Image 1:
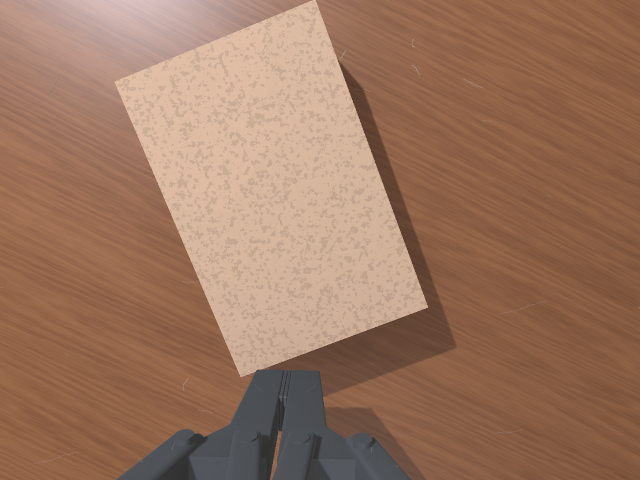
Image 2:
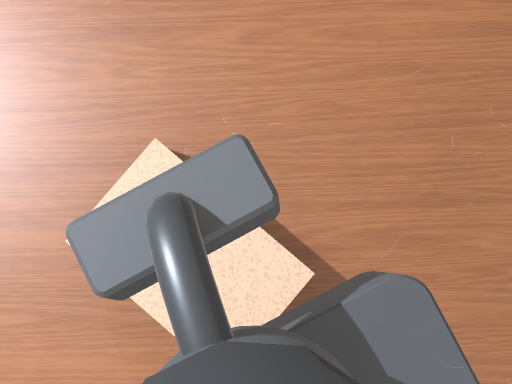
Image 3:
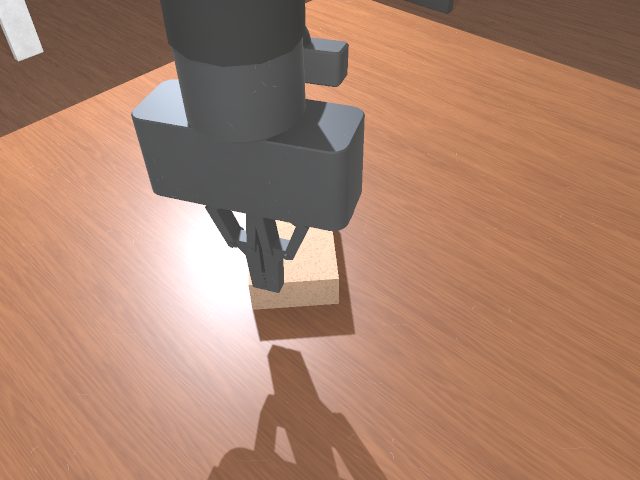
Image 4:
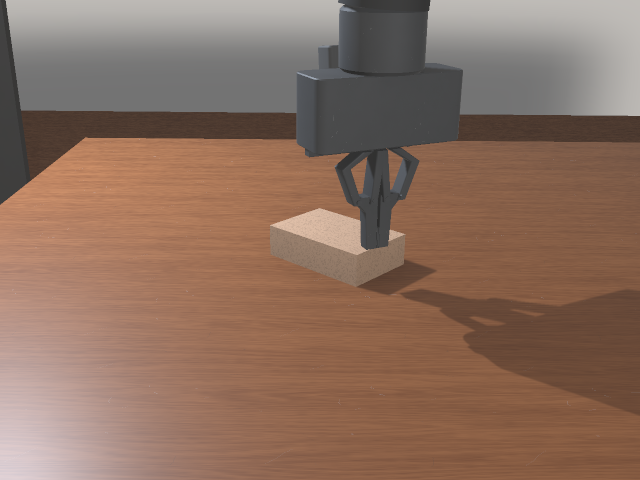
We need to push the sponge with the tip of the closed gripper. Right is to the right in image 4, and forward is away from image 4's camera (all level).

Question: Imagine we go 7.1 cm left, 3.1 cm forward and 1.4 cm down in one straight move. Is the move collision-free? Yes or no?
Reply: No
